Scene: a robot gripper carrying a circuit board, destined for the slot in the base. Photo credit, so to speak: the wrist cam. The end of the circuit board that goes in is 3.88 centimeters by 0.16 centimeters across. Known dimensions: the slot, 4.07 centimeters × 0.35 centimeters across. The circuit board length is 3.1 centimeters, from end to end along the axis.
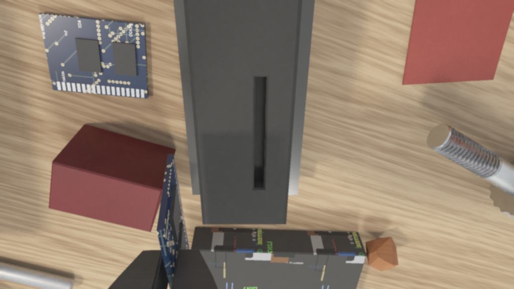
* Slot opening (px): (259, 138)
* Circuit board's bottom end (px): (179, 204)
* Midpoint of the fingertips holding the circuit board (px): (174, 258)
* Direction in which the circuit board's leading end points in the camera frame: [-0.12, -0.52, 0.84]
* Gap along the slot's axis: 11 mm
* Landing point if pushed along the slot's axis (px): (184, 184)
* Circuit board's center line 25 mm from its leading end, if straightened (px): (163, 266)
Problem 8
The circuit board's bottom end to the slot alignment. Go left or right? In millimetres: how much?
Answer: Right, 23 mm
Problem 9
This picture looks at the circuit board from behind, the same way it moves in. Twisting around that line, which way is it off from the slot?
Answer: Counterclockwise.
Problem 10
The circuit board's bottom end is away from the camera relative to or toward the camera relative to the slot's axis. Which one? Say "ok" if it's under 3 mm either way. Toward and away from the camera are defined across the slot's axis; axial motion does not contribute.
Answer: Away
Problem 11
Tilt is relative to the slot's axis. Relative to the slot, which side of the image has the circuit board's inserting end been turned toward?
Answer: Left
